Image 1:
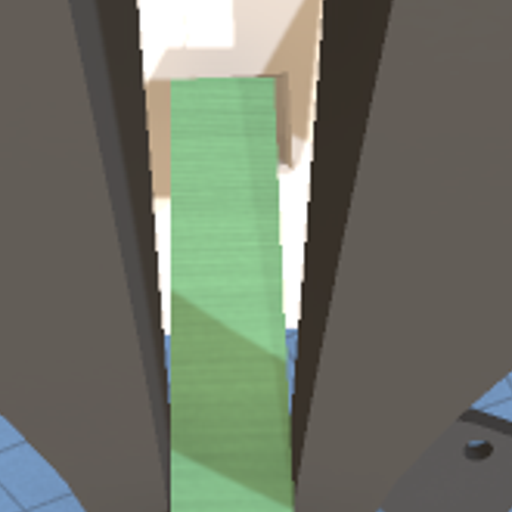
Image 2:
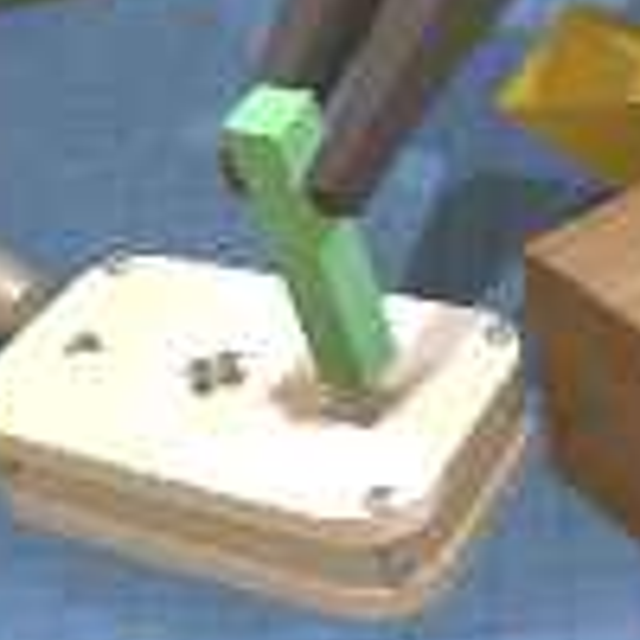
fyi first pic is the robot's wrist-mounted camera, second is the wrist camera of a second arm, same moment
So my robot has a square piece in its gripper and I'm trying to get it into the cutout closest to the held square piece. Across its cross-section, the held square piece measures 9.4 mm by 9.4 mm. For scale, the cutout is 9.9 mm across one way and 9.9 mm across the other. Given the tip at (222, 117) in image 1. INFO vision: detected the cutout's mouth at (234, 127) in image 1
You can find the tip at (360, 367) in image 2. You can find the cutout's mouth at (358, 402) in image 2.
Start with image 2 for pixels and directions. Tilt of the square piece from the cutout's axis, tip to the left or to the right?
right

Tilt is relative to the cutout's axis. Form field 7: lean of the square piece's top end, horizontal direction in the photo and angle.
Left, 6°

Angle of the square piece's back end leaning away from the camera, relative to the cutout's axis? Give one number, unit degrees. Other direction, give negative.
-9

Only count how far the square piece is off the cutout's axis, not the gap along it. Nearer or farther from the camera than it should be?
farther

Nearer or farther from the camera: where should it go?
nearer

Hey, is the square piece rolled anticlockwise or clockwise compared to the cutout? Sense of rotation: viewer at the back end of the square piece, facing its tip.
clockwise
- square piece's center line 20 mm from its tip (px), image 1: (226, 284)
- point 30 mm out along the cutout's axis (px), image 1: (234, 333)
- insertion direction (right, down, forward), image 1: [0.00, -0.78, 0.63]
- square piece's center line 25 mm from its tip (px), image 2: (320, 256)
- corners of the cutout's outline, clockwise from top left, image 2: (346, 378), (400, 389), (371, 427), (316, 416)
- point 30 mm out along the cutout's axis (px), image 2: (324, 246)
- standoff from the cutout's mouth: 4.0 mm
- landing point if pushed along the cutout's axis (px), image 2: (364, 387)
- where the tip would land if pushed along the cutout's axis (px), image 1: (222, 93)

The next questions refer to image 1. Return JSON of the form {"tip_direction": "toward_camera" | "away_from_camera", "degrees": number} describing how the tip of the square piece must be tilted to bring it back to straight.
{"tip_direction": "away_from_camera", "degrees": 11}
